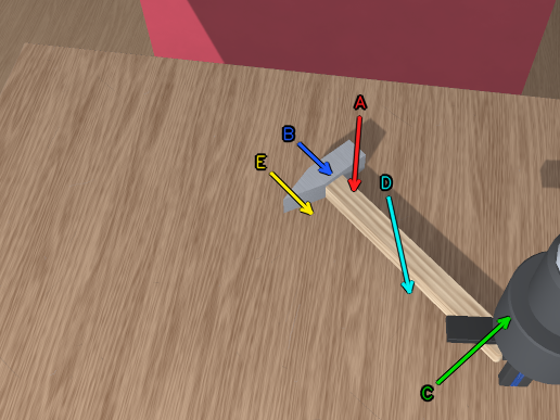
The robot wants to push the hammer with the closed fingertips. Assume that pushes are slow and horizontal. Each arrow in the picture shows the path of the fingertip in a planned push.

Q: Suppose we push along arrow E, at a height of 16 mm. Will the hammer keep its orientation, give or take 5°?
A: No
